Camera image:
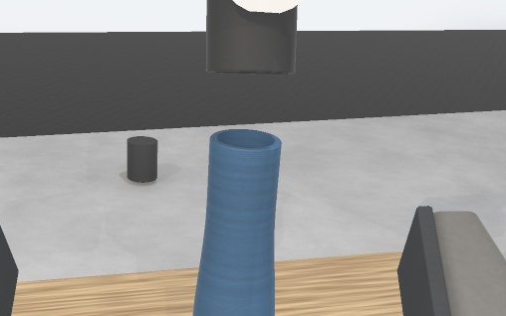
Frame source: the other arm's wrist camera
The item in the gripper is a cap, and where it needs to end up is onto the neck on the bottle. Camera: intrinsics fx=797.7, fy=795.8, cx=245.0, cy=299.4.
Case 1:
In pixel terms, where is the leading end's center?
(250, 72)
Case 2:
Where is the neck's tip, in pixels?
(245, 138)
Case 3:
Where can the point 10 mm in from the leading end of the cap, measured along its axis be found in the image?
(251, 27)
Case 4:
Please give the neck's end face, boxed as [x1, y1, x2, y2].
[209, 128, 281, 149]
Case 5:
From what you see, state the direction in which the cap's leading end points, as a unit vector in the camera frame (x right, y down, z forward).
[-0.02, 0.97, 0.25]
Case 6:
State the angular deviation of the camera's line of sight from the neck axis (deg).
73
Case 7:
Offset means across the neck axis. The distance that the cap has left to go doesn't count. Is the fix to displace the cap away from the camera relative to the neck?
No
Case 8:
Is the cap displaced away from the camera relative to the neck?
Yes
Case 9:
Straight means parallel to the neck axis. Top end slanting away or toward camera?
away
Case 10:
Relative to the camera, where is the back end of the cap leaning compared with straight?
Away from the camera
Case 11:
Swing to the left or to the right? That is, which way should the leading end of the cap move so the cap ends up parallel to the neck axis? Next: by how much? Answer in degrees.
3° left
